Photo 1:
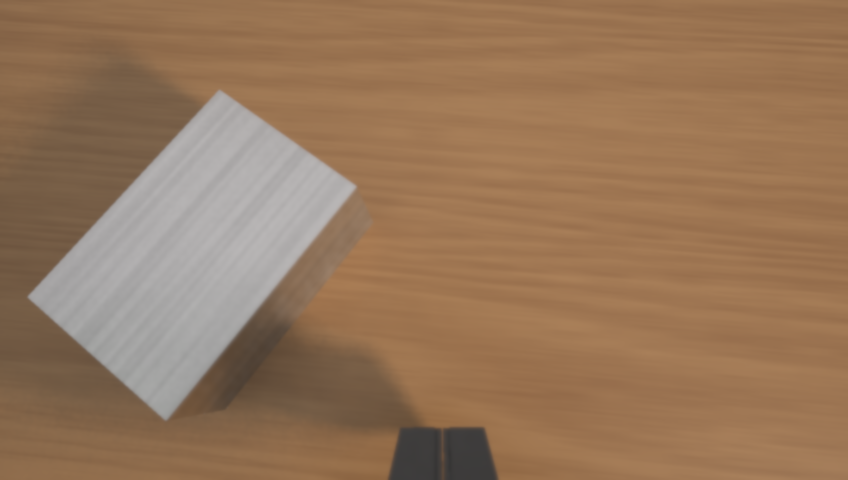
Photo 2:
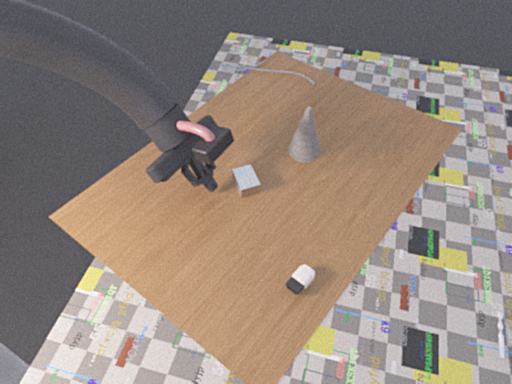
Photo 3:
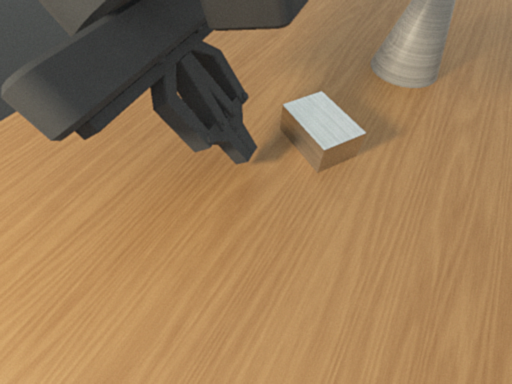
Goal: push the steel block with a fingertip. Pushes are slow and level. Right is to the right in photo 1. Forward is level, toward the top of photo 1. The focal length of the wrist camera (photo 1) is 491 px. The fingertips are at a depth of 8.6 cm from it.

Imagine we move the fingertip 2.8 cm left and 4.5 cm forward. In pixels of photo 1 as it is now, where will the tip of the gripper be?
[300, 211]

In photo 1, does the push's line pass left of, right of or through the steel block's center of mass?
Right of it

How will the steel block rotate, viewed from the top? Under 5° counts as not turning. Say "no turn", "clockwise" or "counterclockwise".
counterclockwise

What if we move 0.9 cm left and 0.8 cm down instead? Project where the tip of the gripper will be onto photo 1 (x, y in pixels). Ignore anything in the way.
[395, 444]

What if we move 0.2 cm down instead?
[442, 449]
